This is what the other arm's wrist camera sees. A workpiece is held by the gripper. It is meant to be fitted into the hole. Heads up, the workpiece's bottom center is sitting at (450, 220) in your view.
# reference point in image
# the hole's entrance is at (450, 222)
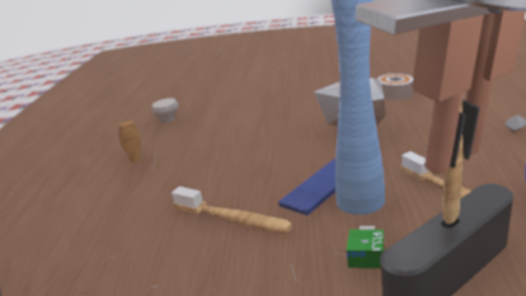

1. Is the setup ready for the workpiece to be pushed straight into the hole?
Yes. It's lined up and straight, so push it straight in.
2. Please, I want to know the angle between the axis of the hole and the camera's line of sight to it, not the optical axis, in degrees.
55.1 degrees
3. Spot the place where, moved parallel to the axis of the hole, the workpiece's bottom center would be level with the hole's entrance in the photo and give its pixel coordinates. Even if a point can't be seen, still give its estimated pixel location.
(450, 222)
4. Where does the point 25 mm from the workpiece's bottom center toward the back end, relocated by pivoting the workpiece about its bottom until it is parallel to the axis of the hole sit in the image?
(452, 180)
